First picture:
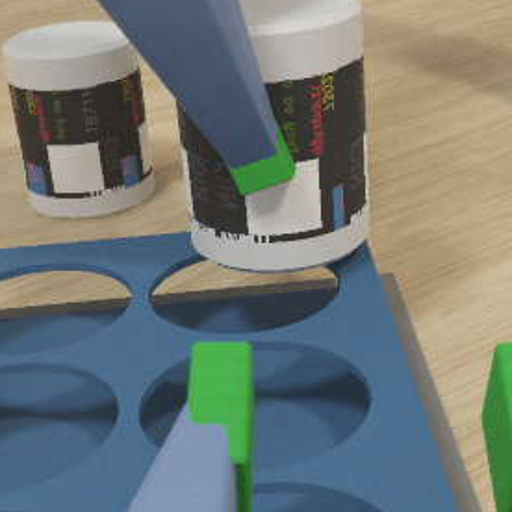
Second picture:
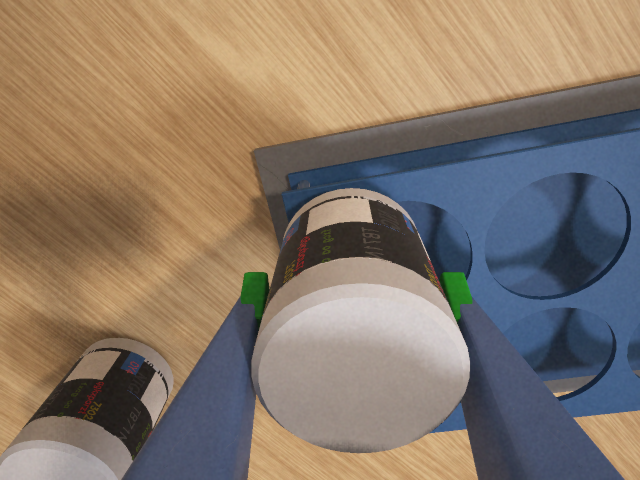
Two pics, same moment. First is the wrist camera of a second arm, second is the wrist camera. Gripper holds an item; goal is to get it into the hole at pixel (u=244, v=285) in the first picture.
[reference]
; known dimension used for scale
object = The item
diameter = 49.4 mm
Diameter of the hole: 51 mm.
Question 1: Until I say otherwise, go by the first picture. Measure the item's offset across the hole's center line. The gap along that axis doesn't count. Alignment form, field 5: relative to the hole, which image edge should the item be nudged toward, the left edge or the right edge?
Left edge
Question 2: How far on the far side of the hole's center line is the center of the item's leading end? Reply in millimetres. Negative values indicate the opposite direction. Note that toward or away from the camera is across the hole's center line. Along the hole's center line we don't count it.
+19
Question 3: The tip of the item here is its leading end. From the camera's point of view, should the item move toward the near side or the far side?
Toward the near side.
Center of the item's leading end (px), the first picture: (280, 236)
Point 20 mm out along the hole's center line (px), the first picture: (238, 216)
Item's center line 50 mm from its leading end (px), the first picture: (267, 61)
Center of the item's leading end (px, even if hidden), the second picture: (350, 251)
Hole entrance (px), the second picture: (403, 264)
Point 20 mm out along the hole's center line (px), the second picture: (412, 292)
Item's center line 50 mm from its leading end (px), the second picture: (356, 340)
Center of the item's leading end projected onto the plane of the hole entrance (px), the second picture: (350, 245)
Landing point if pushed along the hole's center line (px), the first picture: (282, 252)
